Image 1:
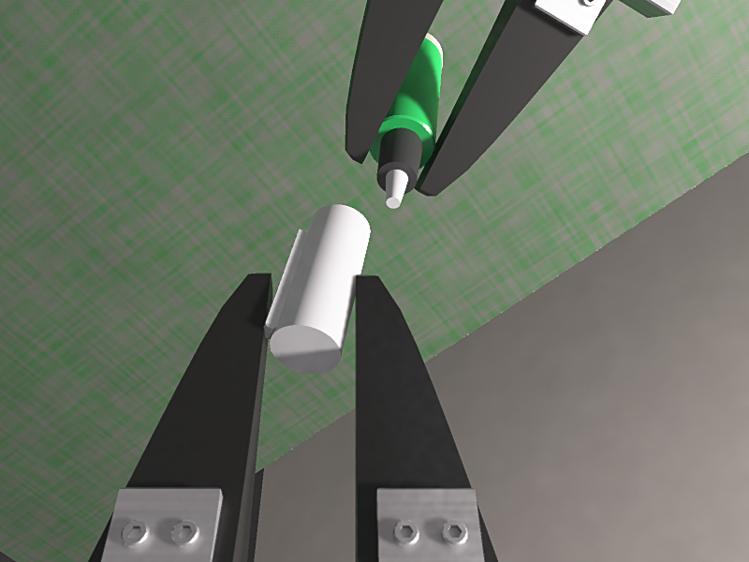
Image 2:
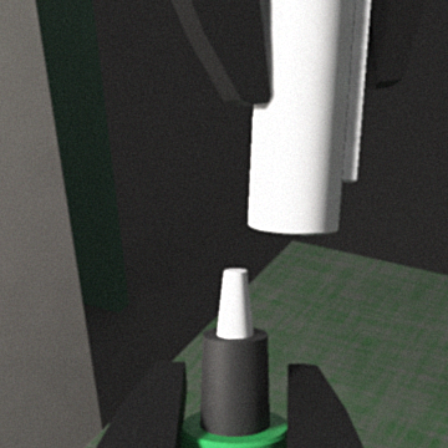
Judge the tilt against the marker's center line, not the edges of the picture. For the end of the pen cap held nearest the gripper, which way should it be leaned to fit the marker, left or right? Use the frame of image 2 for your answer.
left
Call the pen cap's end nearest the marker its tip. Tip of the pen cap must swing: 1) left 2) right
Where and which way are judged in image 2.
2
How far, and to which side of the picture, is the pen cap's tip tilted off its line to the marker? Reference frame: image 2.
2° to the left
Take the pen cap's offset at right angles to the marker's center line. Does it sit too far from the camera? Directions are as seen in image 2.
Yes.
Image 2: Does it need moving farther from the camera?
No.
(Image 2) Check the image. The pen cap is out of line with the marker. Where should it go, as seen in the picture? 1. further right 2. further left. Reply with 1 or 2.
2
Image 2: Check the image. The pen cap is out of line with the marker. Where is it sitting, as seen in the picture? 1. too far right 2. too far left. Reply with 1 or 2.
1
